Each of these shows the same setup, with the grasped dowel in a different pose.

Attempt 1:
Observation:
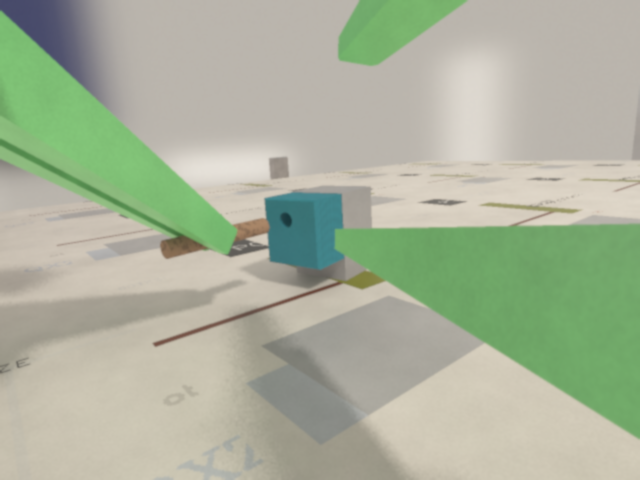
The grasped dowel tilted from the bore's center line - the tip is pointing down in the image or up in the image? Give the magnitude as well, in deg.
down, 2°
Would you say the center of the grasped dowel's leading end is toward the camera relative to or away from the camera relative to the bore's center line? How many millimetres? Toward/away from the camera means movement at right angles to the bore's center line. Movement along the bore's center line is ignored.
away, 4.1 mm

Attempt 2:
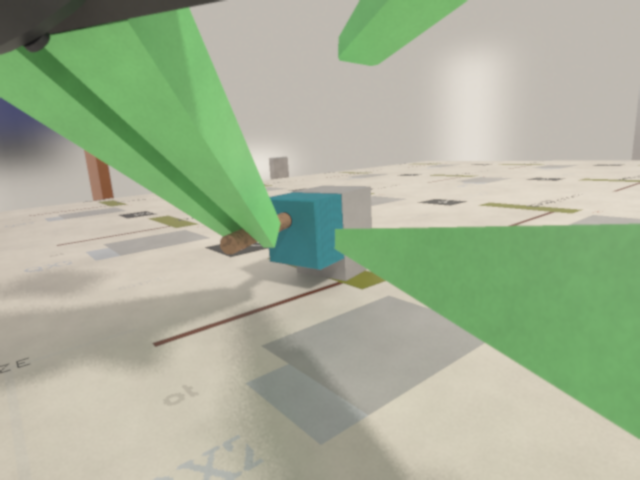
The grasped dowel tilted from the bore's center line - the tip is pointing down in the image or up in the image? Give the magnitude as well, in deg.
up, 4°
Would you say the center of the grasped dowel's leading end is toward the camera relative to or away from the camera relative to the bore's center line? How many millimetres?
0.0 mm
